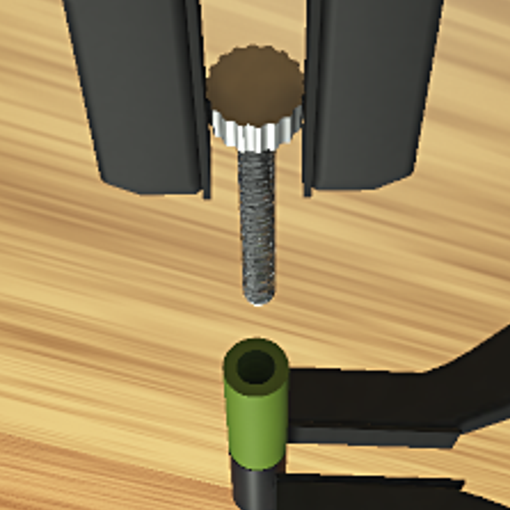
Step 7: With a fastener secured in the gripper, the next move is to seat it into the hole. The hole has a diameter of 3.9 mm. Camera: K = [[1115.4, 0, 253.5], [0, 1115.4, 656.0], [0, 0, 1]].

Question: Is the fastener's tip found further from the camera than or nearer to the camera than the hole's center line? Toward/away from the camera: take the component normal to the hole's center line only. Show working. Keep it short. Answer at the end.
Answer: Tip at (259, 292), hole at (255, 367)
Gap along the axis ≈ 10.1 mm
Pushed straight in, it lands at (260, 351)
Its miss has a component of 15.2 px further from the camera
Scale that way ≈ 8.92 px/mm
Offset = 15.2 / 8.92 = 1.7 mm
Answer: Further

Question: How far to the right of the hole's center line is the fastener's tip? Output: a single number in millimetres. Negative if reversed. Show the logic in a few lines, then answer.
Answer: Tip at (259, 292), hole at (255, 367)
Gap along the axis ≈ 10.1 mm
Pushed straight in, it lands at (260, 351)
Its miss has a component of 4.6 px to the right
Scale that way ≈ 10.04 px/mm
Offset = 4.6 / 10.04 = 0.5 mm
Answer: 0.5
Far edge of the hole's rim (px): (255, 349)
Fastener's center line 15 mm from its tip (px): (257, 178)
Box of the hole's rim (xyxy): [236, 350, 275, 384]
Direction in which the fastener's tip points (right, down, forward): [0.02, 0.28, 0.96]
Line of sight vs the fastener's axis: 34°
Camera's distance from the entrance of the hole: 11.5 cm
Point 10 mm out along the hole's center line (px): (254, 309)
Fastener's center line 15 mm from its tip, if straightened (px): (257, 179)
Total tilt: 0°
